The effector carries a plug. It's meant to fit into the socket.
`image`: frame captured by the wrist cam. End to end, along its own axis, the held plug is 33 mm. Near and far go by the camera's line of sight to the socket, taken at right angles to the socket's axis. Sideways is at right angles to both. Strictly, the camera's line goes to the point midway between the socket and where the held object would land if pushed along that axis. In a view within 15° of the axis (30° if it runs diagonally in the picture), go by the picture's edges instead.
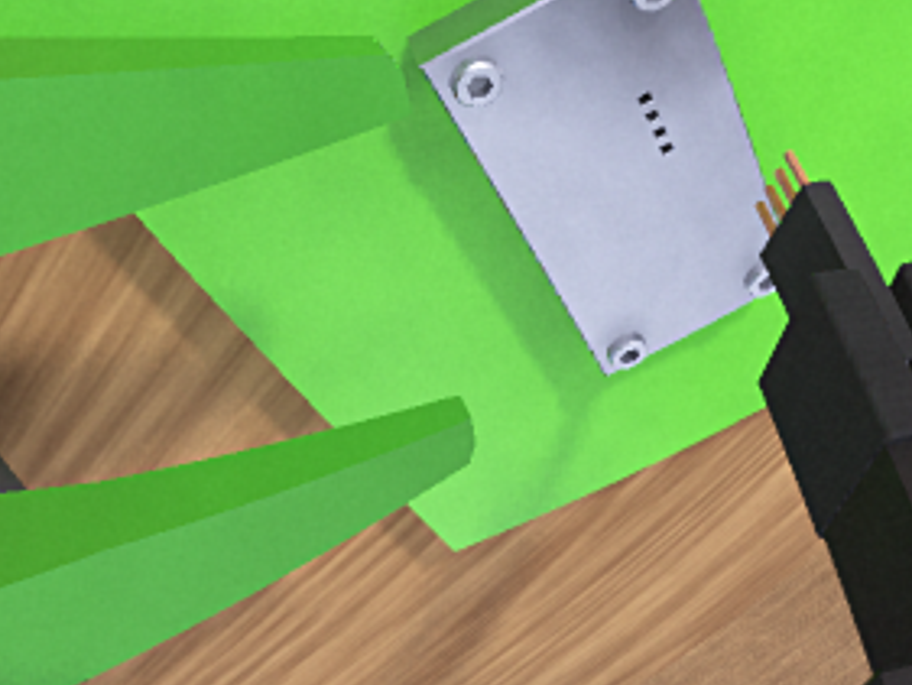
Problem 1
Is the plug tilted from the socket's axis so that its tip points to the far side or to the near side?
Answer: near side

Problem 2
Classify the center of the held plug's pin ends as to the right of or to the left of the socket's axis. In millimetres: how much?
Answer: right, 9.4 mm

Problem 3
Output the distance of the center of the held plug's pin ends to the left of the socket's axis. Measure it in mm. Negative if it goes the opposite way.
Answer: -9.4

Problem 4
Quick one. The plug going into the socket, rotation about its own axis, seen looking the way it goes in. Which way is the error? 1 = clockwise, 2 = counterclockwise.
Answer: 1

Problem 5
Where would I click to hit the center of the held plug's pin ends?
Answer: [773, 178]

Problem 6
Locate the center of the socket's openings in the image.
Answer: [656, 125]

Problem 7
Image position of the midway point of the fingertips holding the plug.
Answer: [849, 321]

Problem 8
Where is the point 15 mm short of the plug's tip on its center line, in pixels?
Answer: [820, 270]

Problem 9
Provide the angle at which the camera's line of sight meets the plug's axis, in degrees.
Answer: 62°

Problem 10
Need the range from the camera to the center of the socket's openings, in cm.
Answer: 16.0 cm

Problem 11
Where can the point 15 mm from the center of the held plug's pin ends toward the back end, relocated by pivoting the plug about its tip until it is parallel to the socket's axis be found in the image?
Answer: [823, 254]

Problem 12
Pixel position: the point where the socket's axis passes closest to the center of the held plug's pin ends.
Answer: [697, 192]

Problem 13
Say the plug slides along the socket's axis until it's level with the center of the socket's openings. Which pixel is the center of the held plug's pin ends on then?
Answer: [729, 114]
